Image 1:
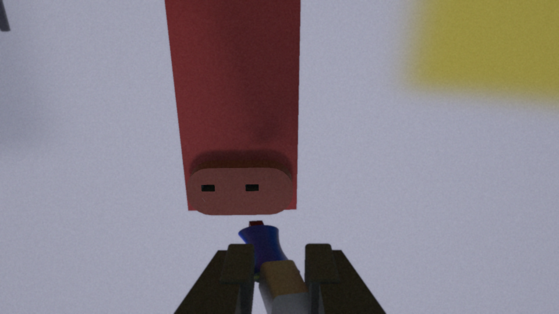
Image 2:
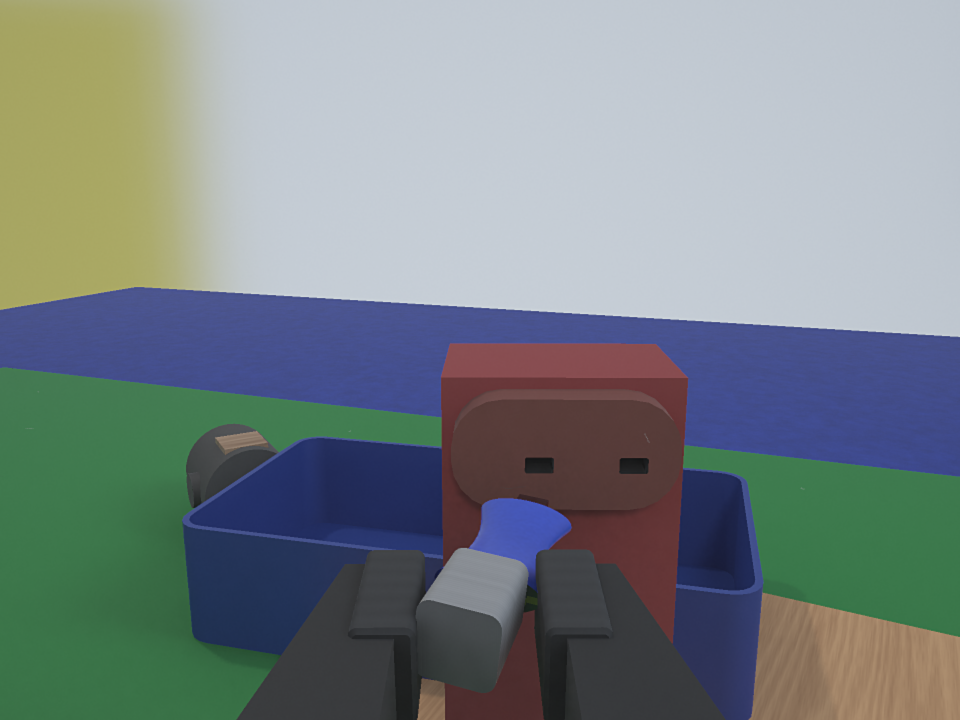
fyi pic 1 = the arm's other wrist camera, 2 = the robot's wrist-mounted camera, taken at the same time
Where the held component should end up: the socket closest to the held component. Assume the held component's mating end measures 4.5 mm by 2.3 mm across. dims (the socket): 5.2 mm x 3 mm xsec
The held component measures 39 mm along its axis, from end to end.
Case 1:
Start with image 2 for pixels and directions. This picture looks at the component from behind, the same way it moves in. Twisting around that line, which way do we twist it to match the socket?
Counterclockwise.
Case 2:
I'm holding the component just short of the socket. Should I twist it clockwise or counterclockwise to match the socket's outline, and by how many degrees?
Counterclockwise, 6 degrees.
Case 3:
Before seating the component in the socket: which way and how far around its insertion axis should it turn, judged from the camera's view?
counterclockwise 6°
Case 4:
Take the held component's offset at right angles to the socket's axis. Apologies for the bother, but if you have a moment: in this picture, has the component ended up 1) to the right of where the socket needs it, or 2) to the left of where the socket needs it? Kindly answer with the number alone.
2
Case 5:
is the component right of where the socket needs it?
no
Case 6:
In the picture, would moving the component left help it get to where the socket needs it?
No
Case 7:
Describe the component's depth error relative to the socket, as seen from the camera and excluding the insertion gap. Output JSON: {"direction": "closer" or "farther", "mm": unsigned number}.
{"direction": "closer", "mm": 2.3}
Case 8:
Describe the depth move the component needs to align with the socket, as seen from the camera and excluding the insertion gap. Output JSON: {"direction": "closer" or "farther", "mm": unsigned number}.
{"direction": "farther", "mm": 2.3}
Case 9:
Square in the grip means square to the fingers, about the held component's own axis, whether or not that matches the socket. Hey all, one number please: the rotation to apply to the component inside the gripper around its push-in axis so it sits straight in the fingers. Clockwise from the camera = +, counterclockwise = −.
-6°
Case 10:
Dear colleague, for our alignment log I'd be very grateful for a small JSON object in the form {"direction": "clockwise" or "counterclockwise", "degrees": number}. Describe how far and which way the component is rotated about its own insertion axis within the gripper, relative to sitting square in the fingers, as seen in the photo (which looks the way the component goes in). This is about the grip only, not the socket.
{"direction": "clockwise", "degrees": 6}
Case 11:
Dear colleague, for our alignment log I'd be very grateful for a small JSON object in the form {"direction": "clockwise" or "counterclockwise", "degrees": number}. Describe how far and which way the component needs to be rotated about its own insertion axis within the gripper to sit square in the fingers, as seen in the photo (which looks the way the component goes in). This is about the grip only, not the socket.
{"direction": "counterclockwise", "degrees": 6}
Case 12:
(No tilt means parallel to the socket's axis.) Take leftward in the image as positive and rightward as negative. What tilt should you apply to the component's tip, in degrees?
15°
